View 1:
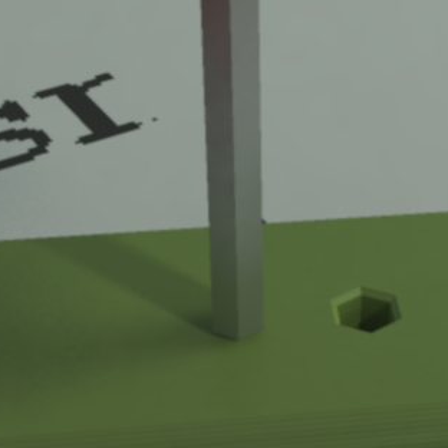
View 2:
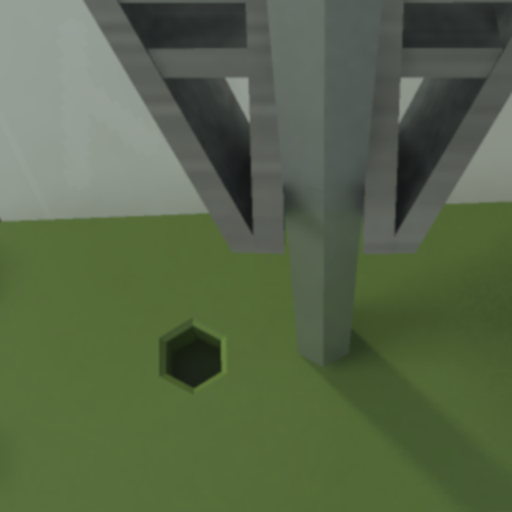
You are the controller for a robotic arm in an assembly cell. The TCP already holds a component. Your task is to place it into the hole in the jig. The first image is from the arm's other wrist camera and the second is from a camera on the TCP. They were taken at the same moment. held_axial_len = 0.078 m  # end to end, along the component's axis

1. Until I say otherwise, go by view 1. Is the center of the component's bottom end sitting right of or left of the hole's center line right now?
left
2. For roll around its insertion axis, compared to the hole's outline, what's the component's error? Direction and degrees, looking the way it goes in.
Clockwise 2.5°
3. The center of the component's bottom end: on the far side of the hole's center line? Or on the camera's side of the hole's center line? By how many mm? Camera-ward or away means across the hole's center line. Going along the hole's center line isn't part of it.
camera's side, 2.2 mm
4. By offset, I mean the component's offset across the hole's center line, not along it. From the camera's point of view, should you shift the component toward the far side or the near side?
The far side
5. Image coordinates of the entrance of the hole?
(365, 309)
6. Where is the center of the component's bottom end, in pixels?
(237, 324)
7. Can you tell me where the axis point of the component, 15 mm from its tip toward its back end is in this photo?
(234, 178)
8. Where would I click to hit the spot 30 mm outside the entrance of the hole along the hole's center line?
(374, 1)
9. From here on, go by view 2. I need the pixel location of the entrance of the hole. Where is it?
(193, 355)
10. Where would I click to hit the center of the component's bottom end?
(323, 339)
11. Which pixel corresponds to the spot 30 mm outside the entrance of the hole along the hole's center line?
(153, 271)
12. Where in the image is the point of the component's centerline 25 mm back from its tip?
(323, 268)
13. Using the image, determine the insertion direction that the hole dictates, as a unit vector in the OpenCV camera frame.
[0.02, 0.26, 0.97]
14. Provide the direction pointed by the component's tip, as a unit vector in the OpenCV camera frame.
[0.03, 0.26, 0.97]
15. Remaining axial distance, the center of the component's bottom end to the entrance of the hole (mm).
0.2 mm
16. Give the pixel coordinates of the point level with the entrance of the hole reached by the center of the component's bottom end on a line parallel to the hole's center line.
(323, 339)
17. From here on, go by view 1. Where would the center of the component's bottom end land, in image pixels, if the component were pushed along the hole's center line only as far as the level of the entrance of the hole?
(238, 325)
